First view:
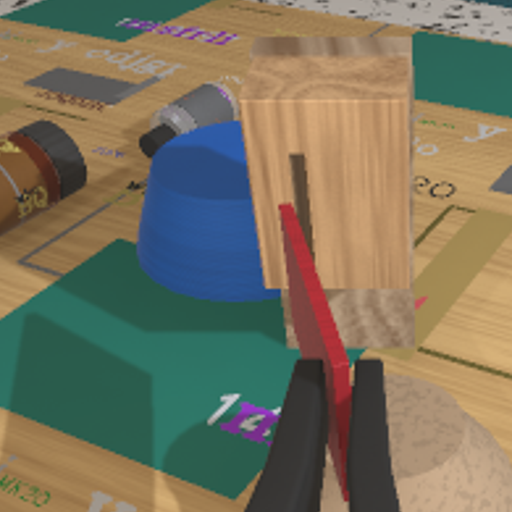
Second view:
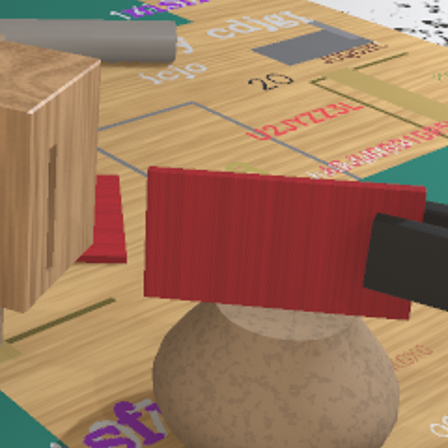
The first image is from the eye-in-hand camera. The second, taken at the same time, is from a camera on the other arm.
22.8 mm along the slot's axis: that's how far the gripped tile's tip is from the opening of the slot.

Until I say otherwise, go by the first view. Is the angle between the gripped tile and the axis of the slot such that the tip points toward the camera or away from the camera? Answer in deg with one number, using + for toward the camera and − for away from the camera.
-6

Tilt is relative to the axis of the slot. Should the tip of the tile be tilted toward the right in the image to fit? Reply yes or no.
yes

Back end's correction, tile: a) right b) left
b

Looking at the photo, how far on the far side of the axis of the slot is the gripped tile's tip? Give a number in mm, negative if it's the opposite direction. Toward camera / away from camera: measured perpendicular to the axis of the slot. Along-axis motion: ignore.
-0.3
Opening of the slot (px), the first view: (303,216)
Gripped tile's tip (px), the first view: (292,268)
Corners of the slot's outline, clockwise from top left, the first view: (288,153), (304,153), (316,273), (301,273)
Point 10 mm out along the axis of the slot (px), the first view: (298,238)
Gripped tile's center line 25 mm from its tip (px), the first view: (312,331)
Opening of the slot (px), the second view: (51,210)
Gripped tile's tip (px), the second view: (145,232)
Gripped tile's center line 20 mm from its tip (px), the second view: (239,240)
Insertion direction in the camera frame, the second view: [-0.90, -0.21, 0.37]
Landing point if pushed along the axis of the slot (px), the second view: (51,208)
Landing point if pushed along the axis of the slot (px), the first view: (303,215)
